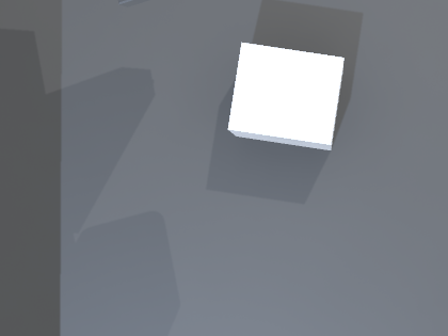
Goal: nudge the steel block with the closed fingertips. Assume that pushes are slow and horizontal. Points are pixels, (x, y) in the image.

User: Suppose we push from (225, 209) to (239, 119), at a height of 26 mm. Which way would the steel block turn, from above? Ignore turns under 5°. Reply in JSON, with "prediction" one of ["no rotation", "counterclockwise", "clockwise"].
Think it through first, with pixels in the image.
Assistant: In the image, it goes mostly up.
The center of mass is at (288, 98).
The push's line passes left of the center of mass.
Pushing up, left of the center of mass, turns it clockwise.
Answer: {"prediction": "clockwise"}
